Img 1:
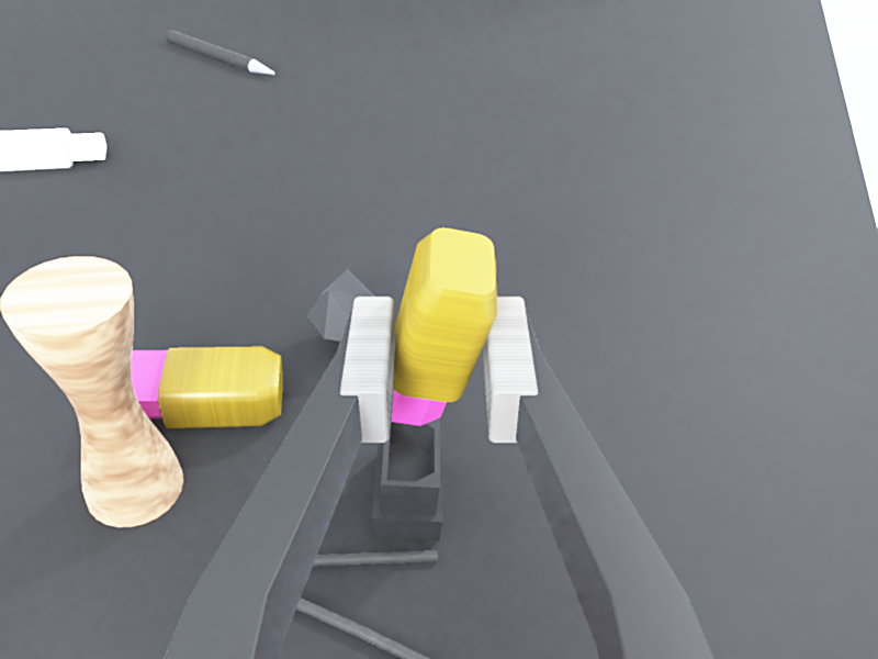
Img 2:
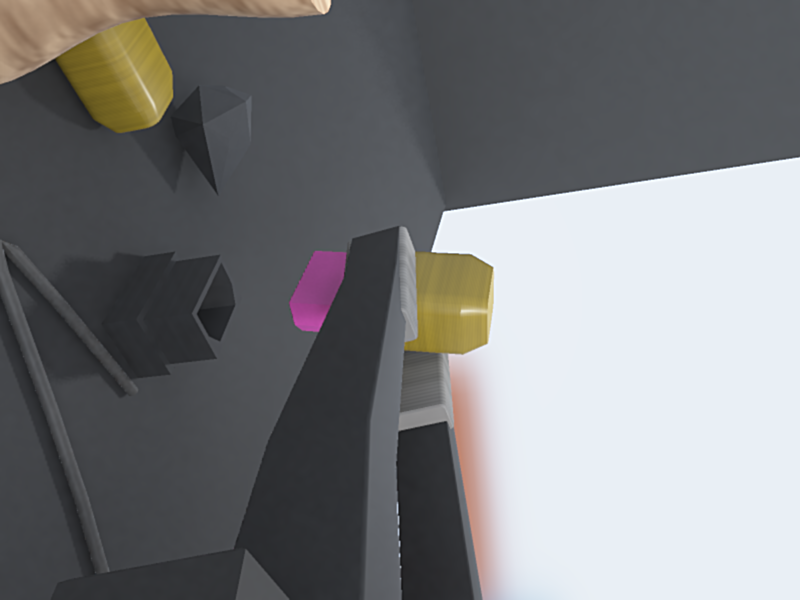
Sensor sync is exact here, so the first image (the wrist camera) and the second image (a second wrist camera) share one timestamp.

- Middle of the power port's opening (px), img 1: [411, 448]
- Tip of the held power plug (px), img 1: [417, 389]
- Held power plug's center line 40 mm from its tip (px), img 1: [452, 289]
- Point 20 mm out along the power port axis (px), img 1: [416, 403]
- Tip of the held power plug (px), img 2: [306, 293]
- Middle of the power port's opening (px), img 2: [219, 305]
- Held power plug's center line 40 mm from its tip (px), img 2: [454, 302]
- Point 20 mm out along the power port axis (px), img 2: [286, 296]
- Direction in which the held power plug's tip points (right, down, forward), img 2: [-0.98, -0.06, 0.21]
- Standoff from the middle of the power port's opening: 26 mm
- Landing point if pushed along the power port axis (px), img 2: [218, 305]
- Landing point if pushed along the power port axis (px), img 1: [411, 449]

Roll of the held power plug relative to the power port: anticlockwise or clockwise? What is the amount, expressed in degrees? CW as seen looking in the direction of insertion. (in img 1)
0.0°

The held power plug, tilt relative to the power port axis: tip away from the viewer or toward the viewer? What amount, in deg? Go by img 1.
Away, 6.8°

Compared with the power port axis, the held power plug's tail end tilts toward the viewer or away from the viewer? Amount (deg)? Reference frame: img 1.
Toward, 6.8°

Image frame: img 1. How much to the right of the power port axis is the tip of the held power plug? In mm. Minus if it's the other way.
0

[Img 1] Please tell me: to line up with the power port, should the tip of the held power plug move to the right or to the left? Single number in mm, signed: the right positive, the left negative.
0
